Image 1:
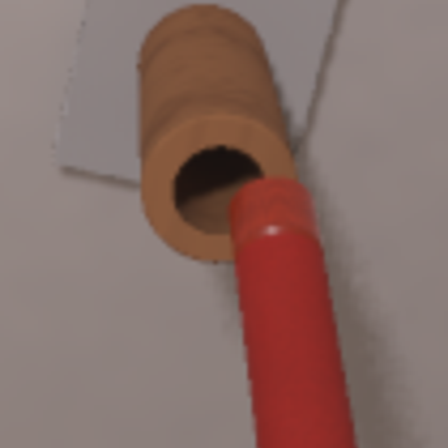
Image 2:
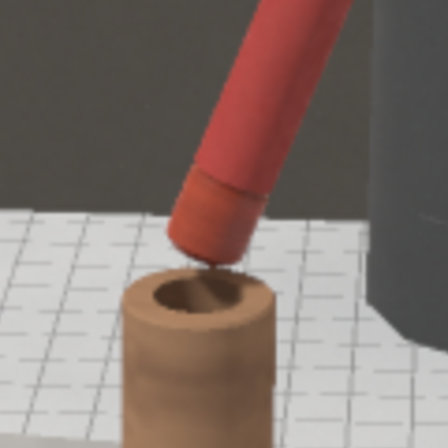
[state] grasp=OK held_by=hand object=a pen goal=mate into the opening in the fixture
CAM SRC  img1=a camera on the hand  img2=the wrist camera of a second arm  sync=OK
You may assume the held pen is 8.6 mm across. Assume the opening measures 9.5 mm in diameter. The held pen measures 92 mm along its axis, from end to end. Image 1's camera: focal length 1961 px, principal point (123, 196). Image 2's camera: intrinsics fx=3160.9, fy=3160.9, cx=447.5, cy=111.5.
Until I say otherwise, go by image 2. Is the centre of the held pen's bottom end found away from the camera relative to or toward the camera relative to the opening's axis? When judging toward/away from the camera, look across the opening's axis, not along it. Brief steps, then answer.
Image 2: leading end at (200, 252), opening at (199, 294)
Image 1: leading end at (270, 203), opening at (219, 191)
Let g be the gap along the axis, d the offset away from image 2's camera, and s the offset to the right in image 2
s ≈ 0.1 mm
In image 2 it looks 4.4 mm out along the axis: 0.92 g + 0.39 d = 4.4
In image 1 it looks 4.8 mm across the axis (right is positive): 0.98 d - 0.19 s = 4.8
Solving: g = 2.7 mm, d = 4.9 mm
Answer: away
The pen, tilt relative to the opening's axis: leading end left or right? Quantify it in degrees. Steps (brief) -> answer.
Leading end at (200, 252)
20 mm back along its center line: (273, 80)
If it were straight, that would be at (202, 70)
The difference has a component of 71.4 px right
At about 9.81 px/mm, that's 71.4 / 9.81 = 7.3 mm
Its tail end leans asin(7.3 / 20) = 21° that way, so its leading end points left
Answer: left, 21°
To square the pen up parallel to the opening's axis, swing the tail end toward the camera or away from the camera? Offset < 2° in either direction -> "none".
toward
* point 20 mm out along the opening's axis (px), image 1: (230, 263)
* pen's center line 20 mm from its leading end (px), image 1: (292, 347)
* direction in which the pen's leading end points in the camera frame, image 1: [-0.04, -0.65, 0.76]
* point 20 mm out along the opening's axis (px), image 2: (200, 111)
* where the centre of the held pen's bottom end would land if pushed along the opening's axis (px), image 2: (200, 276)
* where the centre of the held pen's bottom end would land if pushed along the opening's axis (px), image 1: (268, 194)
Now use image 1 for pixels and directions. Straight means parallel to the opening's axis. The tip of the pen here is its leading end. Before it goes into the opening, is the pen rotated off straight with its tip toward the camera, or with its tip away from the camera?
It's rotated with its tip toward the camera.
